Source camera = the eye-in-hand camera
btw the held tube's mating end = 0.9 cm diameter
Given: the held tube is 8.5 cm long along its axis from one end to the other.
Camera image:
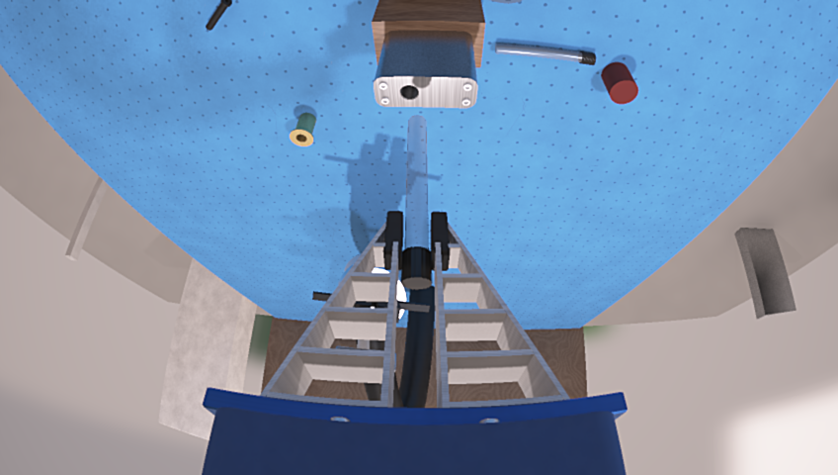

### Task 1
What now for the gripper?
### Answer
Swing the held tube's rear end 3° left and 2° away from the camera, pivoting on its tip. Shift the held tube 5.4 mm left and 0.5 mm towards the camera. Then push it straight in.
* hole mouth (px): (409,92)
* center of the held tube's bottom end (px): (417,121)
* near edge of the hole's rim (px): (409,85)
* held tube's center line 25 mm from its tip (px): (417,158)
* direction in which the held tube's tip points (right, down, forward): [0.00, -0.87, 0.50]
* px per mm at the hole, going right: 1.9
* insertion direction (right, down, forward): [0.05, -0.89, 0.46]
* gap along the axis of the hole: 21.0 mm
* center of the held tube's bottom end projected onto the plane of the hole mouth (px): (419,94)
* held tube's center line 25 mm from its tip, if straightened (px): (414,159)
